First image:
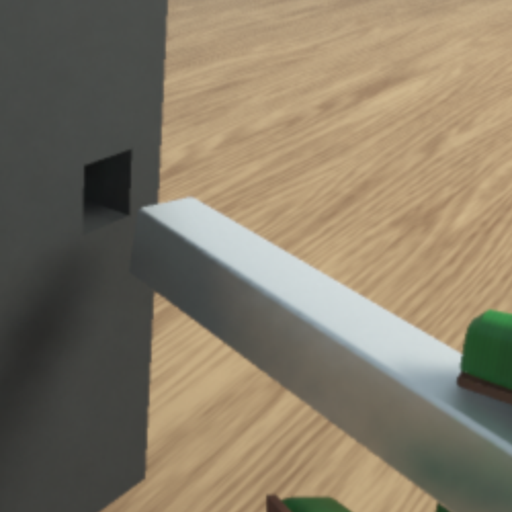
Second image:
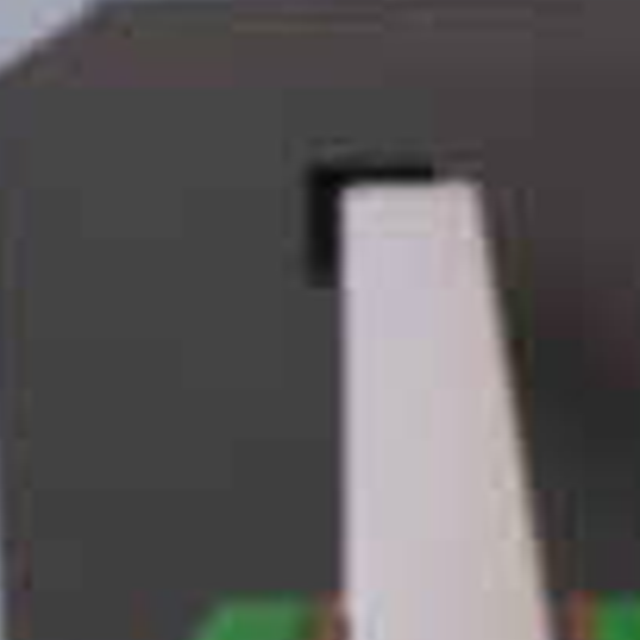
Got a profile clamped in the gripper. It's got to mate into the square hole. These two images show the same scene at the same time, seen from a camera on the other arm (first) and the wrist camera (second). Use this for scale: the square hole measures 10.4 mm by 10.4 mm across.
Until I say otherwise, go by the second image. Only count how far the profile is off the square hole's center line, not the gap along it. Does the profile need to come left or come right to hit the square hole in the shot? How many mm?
Left, 3.8 mm

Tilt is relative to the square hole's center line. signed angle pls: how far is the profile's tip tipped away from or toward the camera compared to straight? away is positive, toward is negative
-10°

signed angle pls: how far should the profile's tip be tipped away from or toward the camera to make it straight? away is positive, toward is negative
+10°

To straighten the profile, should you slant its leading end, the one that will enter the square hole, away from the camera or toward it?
away

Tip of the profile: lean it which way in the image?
Right

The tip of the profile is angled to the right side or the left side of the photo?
It is angled to the left side.

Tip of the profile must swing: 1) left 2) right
2

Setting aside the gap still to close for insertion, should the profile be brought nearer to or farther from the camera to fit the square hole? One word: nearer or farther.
farther

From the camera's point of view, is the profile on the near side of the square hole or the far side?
The near side.
